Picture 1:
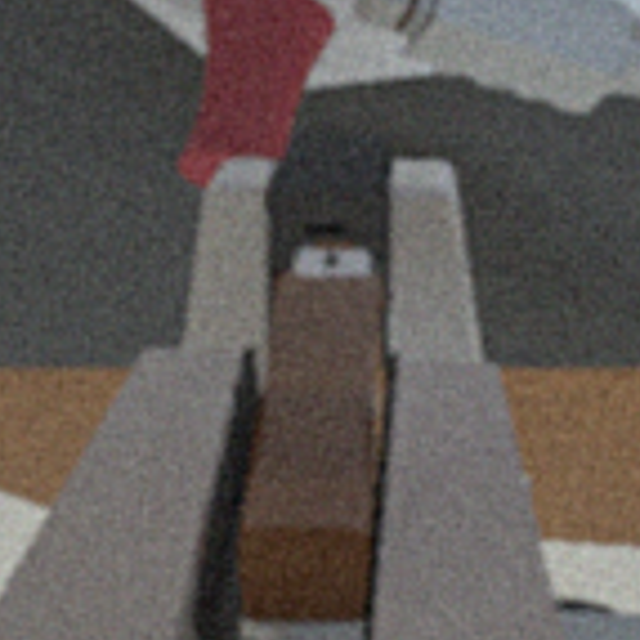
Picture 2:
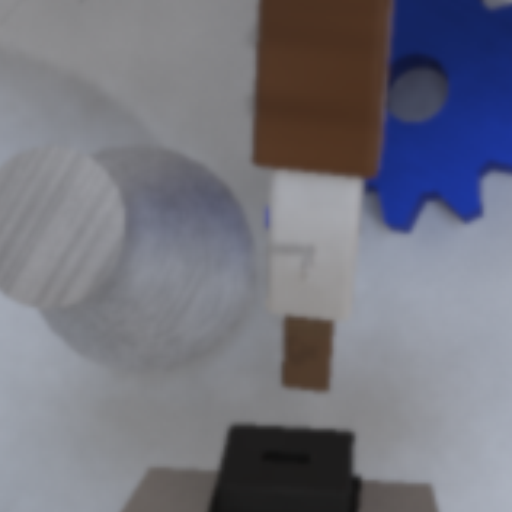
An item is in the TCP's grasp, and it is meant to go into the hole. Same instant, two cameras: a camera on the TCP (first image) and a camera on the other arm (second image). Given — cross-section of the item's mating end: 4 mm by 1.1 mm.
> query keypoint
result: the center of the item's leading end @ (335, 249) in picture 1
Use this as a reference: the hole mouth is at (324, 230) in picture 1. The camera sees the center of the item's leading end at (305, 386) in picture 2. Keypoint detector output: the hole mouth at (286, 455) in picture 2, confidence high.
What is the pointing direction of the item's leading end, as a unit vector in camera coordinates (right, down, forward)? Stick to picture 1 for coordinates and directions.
[-0.02, -0.28, 0.96]

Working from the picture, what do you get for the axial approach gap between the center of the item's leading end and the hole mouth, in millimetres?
7.6 mm

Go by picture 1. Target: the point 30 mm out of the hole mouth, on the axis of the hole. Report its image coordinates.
(296, 341)

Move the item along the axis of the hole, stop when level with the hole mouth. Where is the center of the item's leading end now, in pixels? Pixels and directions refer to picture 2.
(306, 452)

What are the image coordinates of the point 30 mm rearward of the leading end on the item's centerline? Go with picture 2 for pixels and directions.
(326, 28)

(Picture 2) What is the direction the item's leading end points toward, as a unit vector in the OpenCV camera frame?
[-0.08, 0.80, 0.60]

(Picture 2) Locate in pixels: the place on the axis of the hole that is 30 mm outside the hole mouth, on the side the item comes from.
(279, 142)

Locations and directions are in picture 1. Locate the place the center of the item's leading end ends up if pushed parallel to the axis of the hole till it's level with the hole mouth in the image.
(340, 225)

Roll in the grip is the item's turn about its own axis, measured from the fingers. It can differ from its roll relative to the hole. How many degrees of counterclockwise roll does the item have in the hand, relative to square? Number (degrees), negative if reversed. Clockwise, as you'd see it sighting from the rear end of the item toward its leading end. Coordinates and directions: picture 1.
0

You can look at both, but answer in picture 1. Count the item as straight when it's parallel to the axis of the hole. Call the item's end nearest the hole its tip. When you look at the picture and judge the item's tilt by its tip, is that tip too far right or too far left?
The tip is too far left.

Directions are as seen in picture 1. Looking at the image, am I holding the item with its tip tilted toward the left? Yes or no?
Yes

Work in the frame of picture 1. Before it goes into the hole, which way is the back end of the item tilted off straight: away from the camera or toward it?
The back end is tilted 4° toward the camera.

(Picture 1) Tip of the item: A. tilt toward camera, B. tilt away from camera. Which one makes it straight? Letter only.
A
